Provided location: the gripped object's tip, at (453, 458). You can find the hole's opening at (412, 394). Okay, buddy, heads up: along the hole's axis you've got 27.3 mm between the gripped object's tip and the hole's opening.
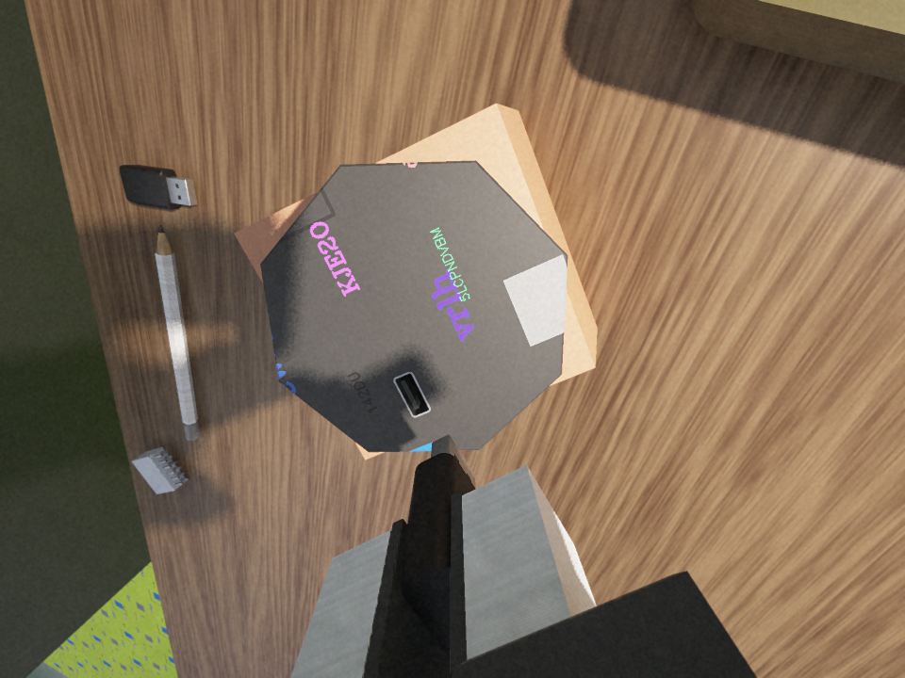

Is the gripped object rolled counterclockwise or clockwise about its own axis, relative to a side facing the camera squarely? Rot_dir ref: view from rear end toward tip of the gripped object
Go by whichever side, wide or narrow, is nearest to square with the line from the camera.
Counterclockwise
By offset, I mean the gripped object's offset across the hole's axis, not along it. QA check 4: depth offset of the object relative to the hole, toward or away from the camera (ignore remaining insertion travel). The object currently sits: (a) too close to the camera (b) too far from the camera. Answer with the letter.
b
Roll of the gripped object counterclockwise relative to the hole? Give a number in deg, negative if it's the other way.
5
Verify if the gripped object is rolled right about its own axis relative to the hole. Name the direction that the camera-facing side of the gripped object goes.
No
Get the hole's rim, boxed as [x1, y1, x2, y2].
[394, 372, 429, 416]
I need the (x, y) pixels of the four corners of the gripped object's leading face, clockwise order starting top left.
(431, 442), (449, 433), (475, 474), (457, 482)
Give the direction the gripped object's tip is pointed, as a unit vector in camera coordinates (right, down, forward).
[0.00, -0.29, 0.96]
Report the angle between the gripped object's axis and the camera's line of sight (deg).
33°
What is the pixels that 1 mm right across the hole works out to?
3.5
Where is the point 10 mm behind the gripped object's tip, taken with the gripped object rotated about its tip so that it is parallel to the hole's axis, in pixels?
(453, 486)
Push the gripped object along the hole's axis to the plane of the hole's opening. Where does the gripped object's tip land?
(453, 405)
